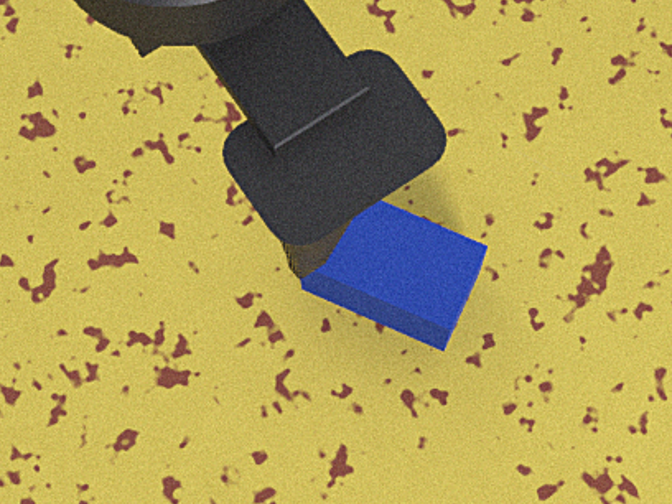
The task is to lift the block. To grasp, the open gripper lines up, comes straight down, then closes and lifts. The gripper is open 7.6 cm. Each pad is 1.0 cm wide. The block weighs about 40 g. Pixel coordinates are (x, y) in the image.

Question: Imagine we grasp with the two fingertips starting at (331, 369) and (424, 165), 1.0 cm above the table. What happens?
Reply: It's held firmly, and lifts cleanly.
